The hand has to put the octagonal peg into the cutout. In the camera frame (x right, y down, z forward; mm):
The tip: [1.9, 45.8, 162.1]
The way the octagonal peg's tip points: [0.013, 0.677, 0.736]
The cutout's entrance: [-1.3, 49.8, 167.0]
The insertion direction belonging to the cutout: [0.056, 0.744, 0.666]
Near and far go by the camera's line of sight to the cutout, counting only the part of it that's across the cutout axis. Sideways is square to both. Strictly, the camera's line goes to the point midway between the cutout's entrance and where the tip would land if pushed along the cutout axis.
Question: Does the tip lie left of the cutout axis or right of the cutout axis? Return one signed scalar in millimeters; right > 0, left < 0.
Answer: 3.5
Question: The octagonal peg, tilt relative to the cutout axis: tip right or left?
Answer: Left
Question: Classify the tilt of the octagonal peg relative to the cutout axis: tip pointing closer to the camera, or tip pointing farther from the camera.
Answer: Farther
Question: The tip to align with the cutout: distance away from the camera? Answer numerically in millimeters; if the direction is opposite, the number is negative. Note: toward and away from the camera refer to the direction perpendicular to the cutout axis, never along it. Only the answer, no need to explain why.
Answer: 1.3
